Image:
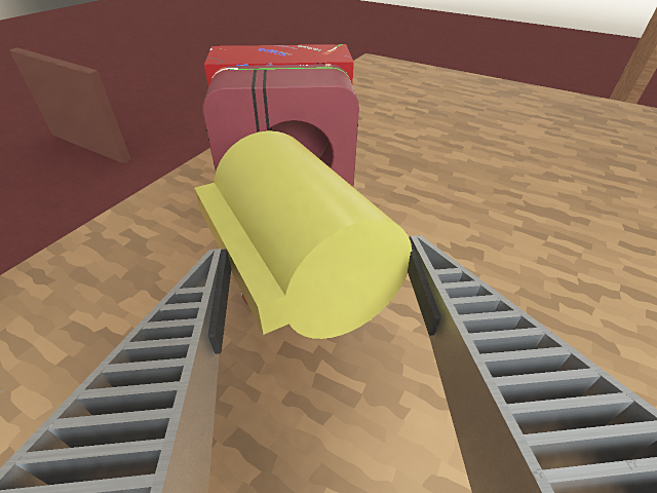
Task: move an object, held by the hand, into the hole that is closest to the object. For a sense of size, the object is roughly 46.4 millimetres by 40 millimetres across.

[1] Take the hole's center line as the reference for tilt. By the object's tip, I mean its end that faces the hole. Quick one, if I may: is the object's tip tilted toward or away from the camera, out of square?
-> Away
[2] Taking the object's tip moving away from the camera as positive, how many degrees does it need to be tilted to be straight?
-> -6°
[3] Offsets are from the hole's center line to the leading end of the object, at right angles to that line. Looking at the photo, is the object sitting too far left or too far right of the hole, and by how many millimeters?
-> Too far left, 13 mm
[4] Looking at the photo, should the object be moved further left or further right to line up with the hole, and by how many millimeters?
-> Further right, 13 mm
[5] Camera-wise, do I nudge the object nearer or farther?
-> farther
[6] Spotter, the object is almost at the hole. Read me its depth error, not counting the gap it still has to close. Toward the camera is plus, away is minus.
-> +21 mm
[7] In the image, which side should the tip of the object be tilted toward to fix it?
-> Right
